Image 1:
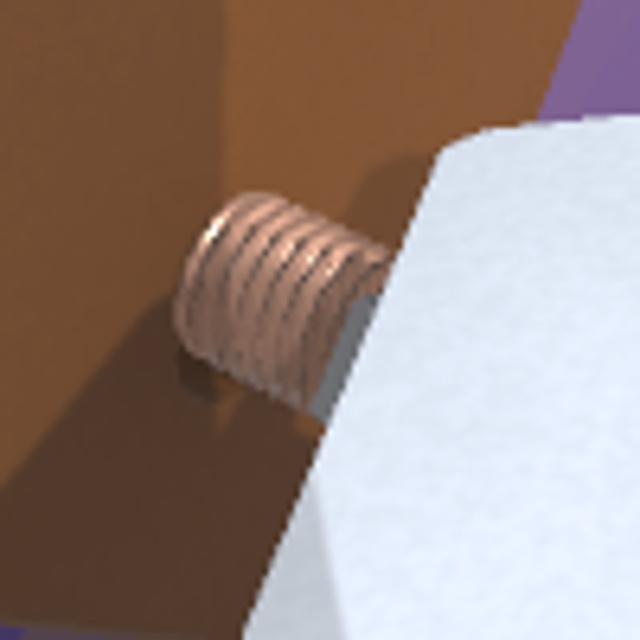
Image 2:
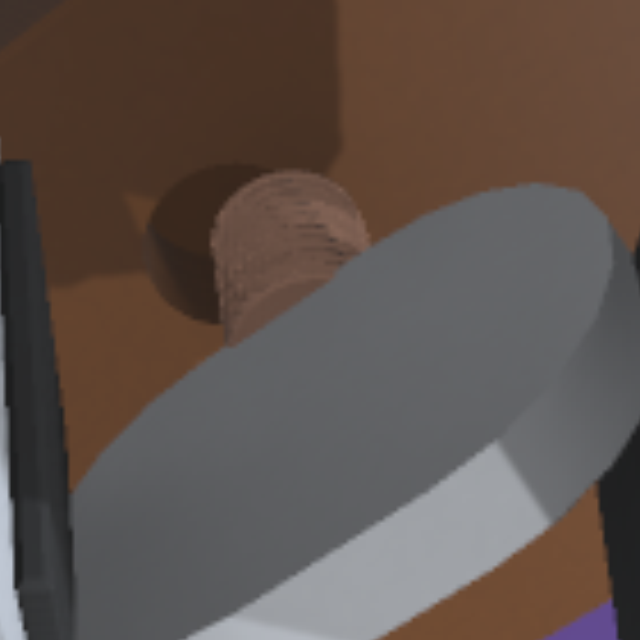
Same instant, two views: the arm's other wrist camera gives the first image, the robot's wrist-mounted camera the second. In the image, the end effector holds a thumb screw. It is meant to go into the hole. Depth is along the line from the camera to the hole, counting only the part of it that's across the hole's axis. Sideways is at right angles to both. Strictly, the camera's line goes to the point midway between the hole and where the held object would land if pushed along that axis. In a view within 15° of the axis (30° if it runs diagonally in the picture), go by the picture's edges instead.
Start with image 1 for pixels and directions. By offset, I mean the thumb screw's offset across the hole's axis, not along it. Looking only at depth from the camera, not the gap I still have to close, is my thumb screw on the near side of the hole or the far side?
It's on the near side.
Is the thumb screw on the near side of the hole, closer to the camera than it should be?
Yes
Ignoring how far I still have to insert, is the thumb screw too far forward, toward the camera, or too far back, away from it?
It's too far forward.
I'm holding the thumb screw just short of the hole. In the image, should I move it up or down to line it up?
down
